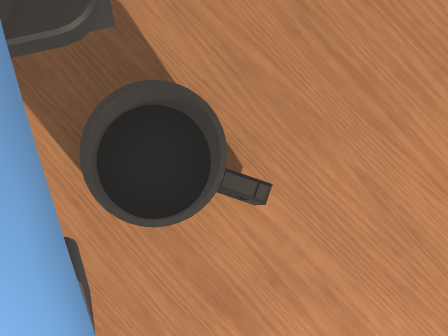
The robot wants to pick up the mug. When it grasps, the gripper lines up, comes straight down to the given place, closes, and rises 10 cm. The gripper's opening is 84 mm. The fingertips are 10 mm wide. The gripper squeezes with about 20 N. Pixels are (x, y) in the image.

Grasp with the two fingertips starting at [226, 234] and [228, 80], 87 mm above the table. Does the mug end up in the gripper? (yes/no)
no
